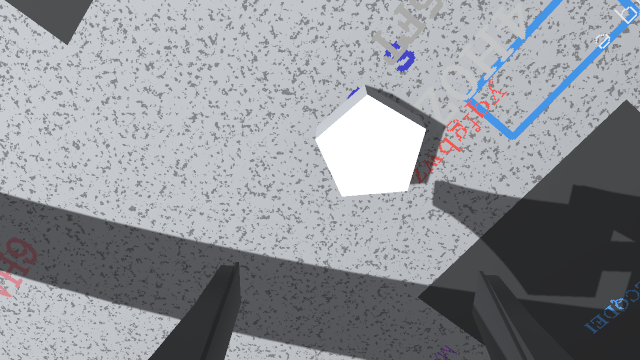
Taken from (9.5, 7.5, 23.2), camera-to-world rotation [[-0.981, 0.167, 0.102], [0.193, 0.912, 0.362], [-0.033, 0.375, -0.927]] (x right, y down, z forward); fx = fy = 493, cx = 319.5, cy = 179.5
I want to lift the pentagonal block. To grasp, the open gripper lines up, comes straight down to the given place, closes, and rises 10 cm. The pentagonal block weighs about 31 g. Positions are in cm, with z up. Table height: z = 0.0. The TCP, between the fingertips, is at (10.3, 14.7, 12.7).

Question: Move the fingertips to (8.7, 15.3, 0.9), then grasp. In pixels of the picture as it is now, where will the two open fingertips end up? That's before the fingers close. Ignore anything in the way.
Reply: (322, 147) and (446, 151)

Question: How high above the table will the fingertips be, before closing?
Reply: 0.9 cm

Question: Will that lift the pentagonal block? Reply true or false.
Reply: false
